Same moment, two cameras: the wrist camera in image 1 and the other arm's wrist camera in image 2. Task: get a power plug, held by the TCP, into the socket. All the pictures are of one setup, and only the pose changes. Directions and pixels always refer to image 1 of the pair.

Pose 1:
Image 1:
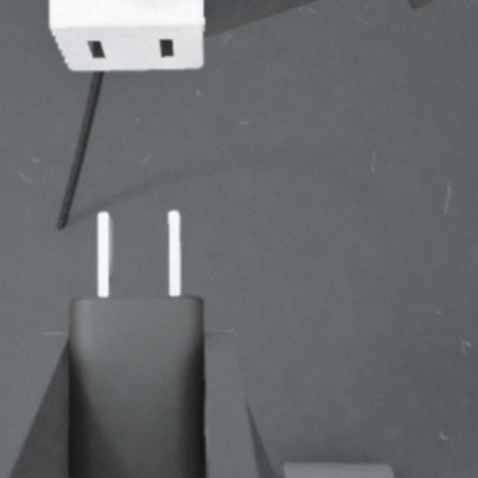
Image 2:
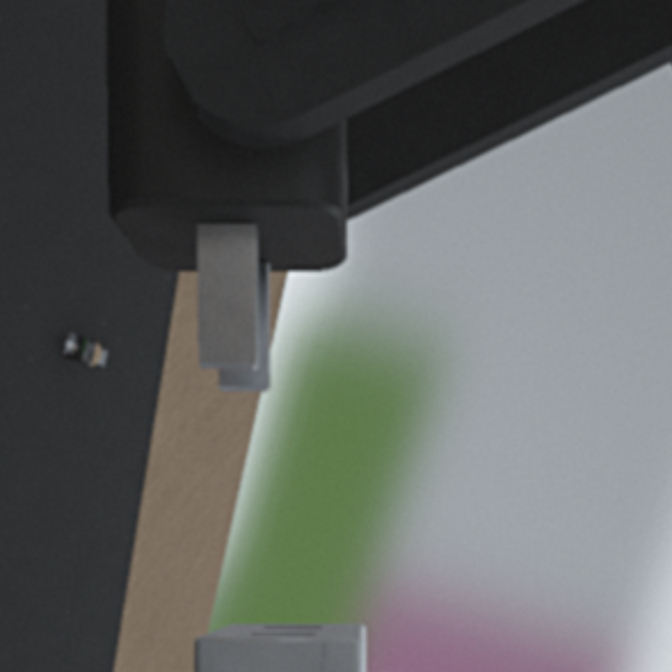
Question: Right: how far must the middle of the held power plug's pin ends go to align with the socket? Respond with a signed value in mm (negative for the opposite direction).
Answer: -1.4

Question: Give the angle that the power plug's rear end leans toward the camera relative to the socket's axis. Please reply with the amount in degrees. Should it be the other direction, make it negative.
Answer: 0

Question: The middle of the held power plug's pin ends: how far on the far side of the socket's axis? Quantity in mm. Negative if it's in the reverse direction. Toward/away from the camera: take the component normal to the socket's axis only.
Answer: +5.7

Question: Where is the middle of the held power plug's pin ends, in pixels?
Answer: (140, 214)

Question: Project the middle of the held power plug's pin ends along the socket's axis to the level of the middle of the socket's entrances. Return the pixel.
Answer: (139, 63)

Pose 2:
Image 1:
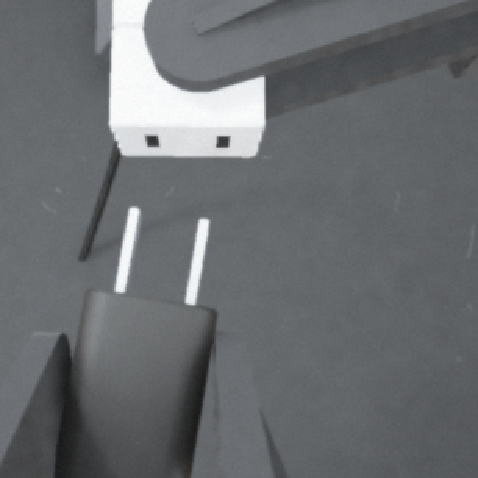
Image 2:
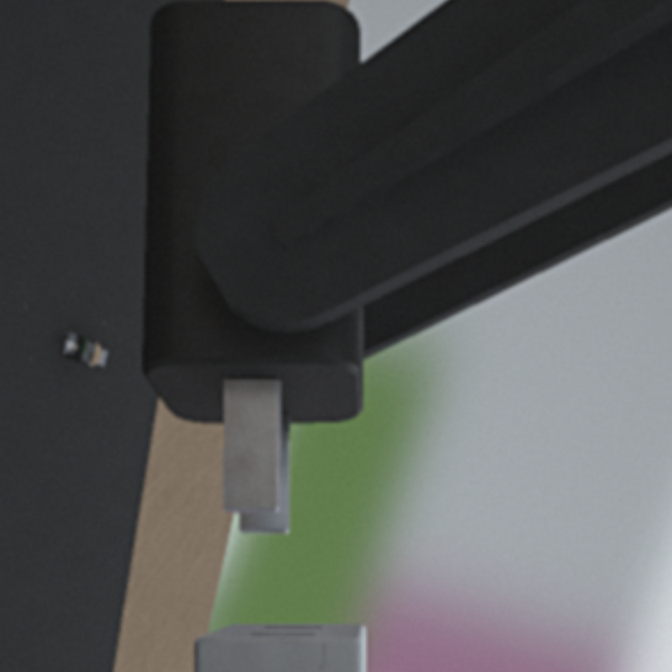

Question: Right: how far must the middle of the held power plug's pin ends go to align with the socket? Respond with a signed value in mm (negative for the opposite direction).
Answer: +2.9

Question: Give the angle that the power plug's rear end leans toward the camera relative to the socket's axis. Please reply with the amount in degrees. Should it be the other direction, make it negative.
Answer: -1

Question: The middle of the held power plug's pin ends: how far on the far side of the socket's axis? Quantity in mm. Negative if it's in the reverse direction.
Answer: +4.1

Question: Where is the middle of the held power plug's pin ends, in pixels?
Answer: (170, 216)

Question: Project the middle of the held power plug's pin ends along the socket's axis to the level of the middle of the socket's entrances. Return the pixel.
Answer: (171, 148)

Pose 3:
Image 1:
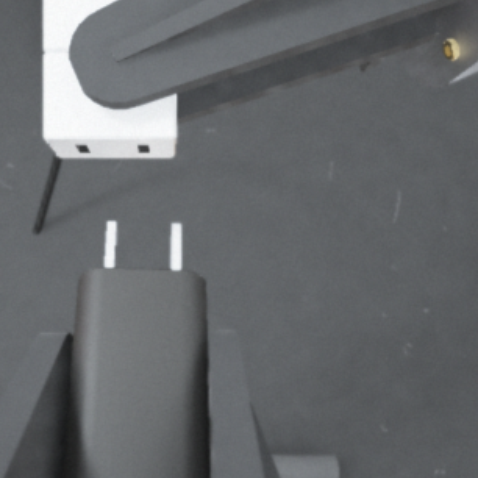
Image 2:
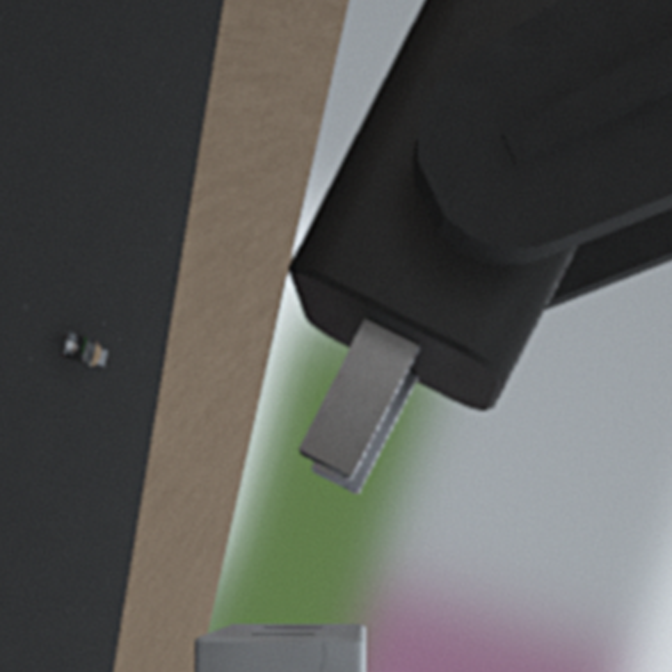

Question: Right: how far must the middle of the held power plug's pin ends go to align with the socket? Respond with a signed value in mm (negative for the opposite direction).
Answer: -6.1

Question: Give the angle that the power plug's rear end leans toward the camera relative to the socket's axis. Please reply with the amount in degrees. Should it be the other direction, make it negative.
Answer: +27

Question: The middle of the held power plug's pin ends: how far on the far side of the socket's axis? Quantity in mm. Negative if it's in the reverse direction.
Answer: -5.5

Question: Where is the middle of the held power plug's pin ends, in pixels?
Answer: (144, 230)

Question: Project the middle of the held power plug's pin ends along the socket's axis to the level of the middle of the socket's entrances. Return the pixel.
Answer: (143, 142)

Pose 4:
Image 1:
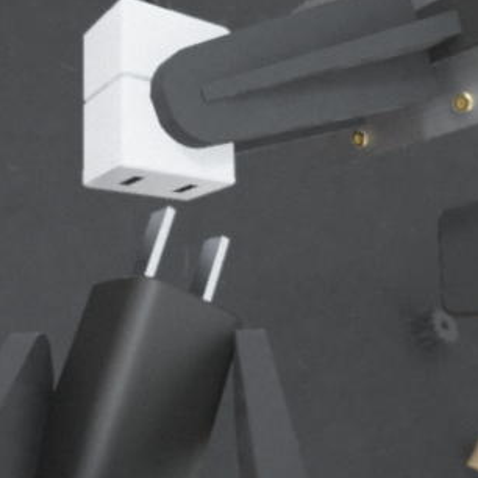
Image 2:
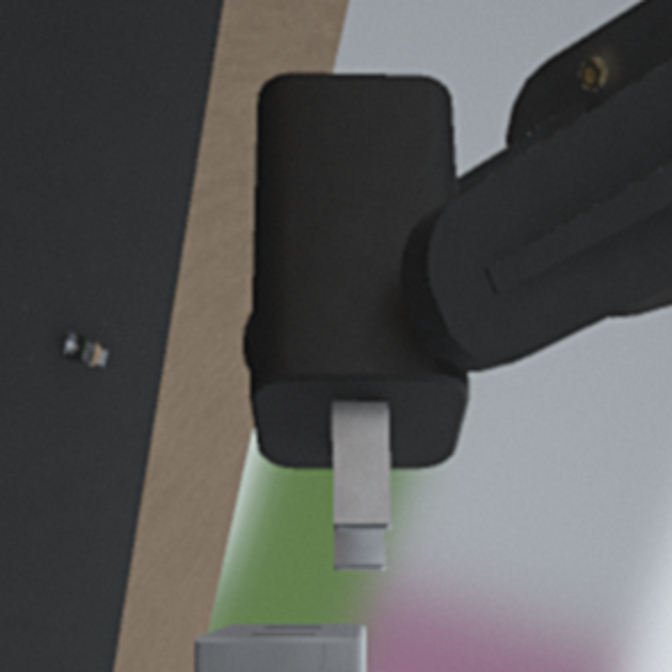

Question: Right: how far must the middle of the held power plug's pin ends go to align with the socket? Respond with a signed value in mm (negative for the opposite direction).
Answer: -6.2

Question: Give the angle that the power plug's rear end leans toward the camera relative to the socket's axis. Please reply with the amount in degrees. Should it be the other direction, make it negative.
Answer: +10

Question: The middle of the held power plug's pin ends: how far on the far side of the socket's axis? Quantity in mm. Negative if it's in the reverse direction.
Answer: -6.3

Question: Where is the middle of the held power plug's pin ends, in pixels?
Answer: (191, 224)

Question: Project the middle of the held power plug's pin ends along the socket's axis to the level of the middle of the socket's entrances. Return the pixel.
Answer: (190, 176)

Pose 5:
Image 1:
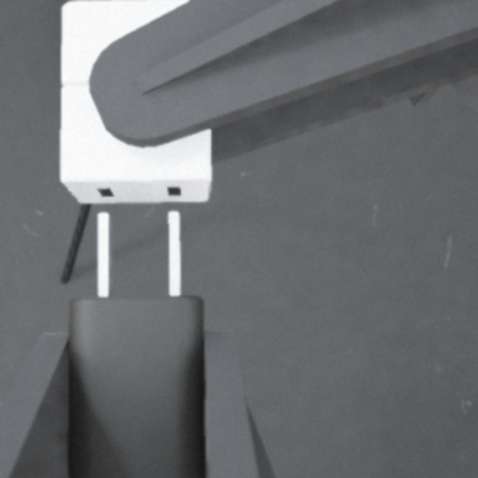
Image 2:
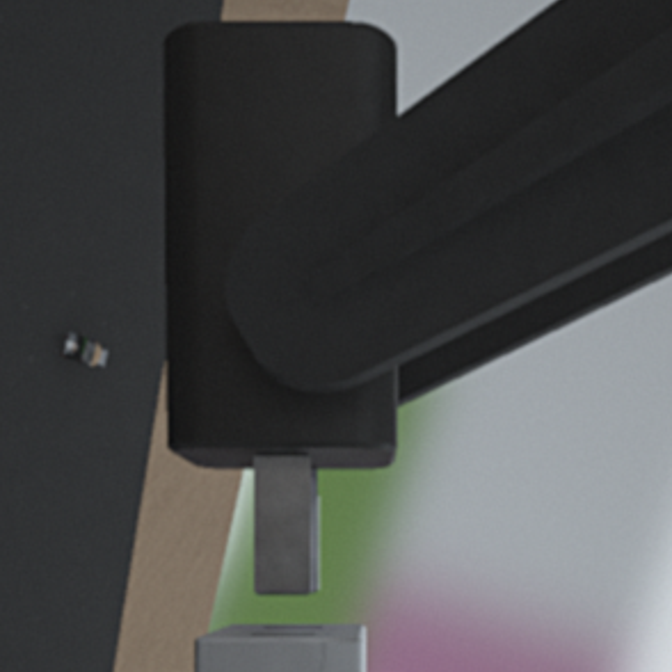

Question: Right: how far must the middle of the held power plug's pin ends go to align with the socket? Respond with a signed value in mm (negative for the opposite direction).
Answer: 0.0

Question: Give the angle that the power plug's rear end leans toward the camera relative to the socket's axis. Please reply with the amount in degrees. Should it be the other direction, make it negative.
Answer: 0

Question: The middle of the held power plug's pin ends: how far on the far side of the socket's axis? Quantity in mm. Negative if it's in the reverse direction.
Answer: 0.0

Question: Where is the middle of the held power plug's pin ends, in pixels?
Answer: (140, 214)

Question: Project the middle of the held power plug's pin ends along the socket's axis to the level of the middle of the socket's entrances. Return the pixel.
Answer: (140, 192)
